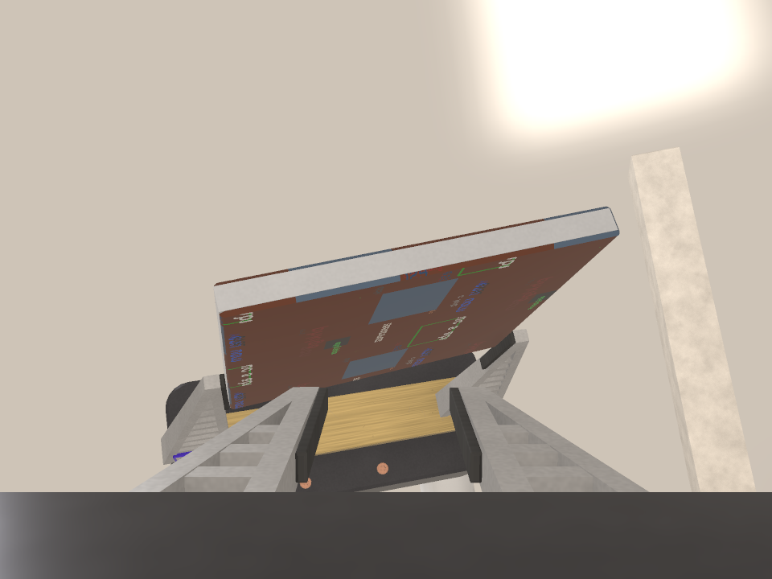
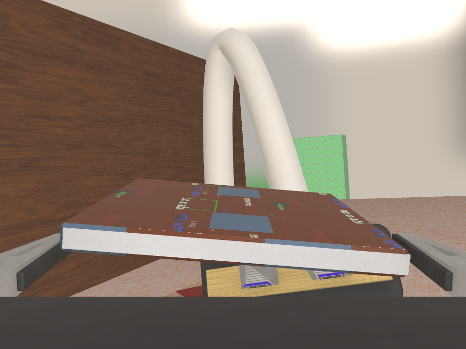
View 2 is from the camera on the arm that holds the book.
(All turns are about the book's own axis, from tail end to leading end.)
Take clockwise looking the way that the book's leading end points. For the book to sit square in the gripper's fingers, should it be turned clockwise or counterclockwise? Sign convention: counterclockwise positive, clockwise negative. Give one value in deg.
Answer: 5
